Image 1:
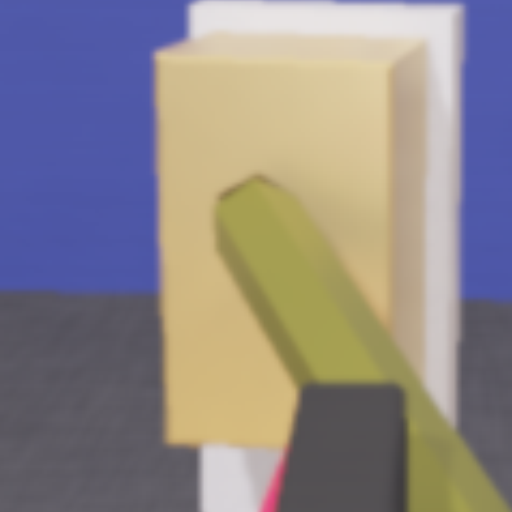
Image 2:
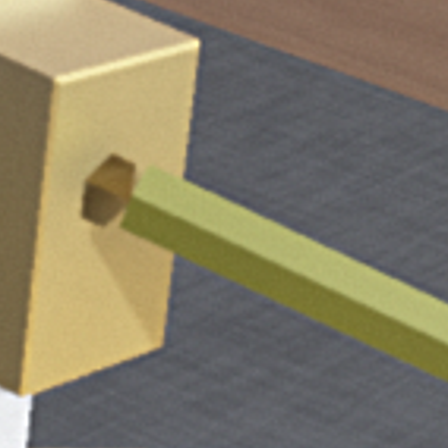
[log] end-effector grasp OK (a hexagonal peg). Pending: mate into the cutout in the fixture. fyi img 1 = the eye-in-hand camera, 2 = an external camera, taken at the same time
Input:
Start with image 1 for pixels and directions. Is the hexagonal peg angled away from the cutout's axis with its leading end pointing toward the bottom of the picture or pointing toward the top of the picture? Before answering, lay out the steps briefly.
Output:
Leading end at x=254, y=221
30 mm back along its center line: x=363, y=394
If it were straight, that would be at x=162, y=300
The difference has a component of 106.1 px toward the bottom of the picture
At about 12.33 px/mm, that's 106.1 / 12.33 = 8.6 mm
Its tail end leans asin(8.6 / 30) = 17° that way, so its leading end points toward the top of the picture
=> Up
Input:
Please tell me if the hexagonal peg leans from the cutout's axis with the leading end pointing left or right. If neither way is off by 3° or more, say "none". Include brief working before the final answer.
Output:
Leading end at x=254, y=221
30 mm back along its center line: x=363, y=394
If it were straight, that would be at x=162, y=300
The difference has a component of 181.9 px right
At about 12.66 px/mm, that's 181.9 / 12.66 = 14.4 mm
Its tail end leans asin(14.4 / 30) = 29° that way, so its leading end points left
=> Left
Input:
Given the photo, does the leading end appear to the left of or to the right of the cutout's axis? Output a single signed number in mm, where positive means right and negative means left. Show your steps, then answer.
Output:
Leading end at x=254, y=221, cutout at x=259, y=220
Gap along the axis ≈ 3.6 mm
Pushed straight in, it lands at x=263, y=213
Its miss has a component of 4.3 px right
Scale that way ≈ 10.5 px/mm
Offset = 4.3 / 10.5 = 0.4 mm
=> 0.4
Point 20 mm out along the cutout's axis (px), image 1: x=204, y=268
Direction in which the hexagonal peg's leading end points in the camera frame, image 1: [-0.38, -0.52, 0.76]
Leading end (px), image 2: x=135, y=195
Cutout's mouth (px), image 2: x=108, y=190
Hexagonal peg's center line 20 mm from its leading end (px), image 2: x=301, y=274
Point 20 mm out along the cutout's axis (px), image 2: x=243, y=254
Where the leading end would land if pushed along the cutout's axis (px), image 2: x=111, y=184
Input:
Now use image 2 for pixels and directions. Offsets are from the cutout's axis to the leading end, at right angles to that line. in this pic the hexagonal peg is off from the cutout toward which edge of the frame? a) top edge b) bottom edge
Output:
a
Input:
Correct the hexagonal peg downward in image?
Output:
Yes
